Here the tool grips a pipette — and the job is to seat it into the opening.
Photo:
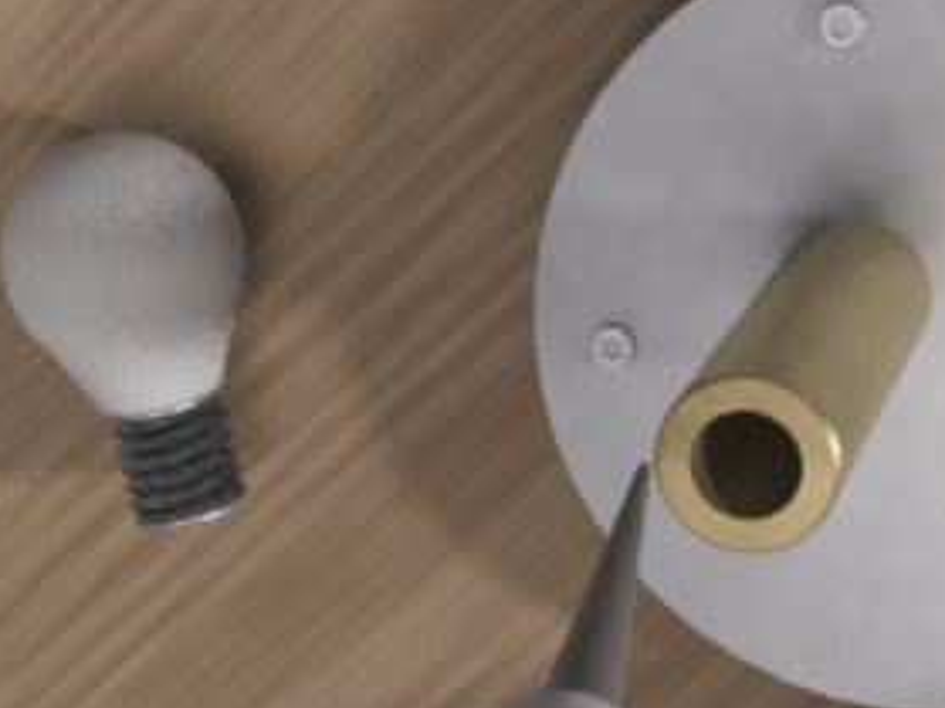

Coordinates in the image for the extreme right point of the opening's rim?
(803, 470)
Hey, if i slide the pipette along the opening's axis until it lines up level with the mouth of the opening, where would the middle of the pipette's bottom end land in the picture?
(649, 463)
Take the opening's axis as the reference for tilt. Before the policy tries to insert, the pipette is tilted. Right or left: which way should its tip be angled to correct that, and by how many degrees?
Right, 7 degrees
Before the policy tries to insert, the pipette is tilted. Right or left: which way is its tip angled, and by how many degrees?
Left, 7 degrees
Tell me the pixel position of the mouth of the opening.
(746, 465)
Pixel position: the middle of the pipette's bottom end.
(644, 469)
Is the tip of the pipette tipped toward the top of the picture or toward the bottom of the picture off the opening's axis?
up
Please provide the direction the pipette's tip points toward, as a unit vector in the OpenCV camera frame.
[0.14, -0.41, 0.90]
